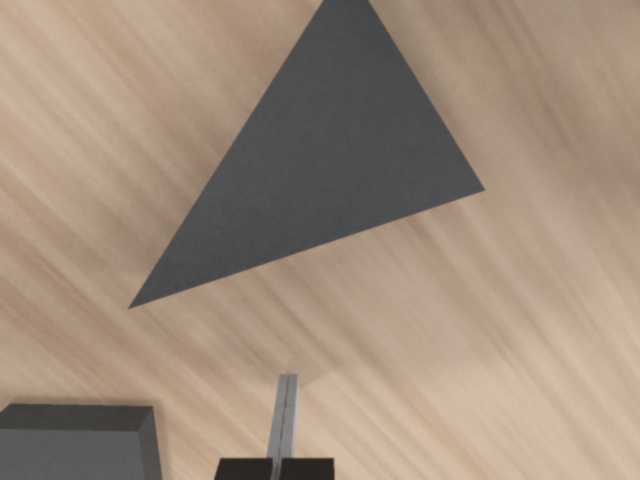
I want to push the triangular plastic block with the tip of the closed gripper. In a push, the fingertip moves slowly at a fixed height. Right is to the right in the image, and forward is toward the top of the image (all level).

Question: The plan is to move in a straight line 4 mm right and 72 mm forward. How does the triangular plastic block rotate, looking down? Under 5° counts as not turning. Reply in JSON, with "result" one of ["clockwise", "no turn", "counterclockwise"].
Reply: {"result": "clockwise"}
